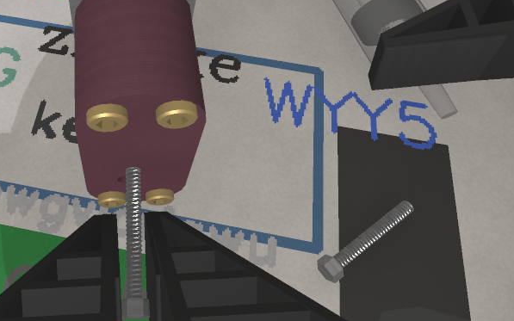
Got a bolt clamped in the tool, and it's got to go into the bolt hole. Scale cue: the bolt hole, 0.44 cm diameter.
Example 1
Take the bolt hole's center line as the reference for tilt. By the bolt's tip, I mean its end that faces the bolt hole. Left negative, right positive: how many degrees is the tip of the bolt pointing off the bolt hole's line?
2.9°
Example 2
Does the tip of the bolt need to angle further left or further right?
Further left
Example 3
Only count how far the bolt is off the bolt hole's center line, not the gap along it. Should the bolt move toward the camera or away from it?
away
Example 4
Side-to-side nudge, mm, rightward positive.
-1.1 mm
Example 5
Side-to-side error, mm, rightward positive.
1.1 mm
